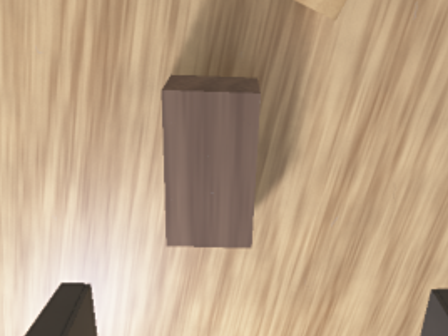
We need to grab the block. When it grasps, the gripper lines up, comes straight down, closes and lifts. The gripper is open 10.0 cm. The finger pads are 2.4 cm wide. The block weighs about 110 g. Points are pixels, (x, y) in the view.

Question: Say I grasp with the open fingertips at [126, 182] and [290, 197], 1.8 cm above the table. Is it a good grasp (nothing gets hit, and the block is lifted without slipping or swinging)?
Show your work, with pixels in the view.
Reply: Way in: clear.
The fingers overlap it by 2.1 cm from their tips.
Width at the pads: 5.1 cm
Once gripped, the pads press on it head-on.
Weight: about 110 g
Center of mass: [211, 162], 1.9 cm horizontally from the middle of where it's gripped
The pads can hold that.
Answer: Yes
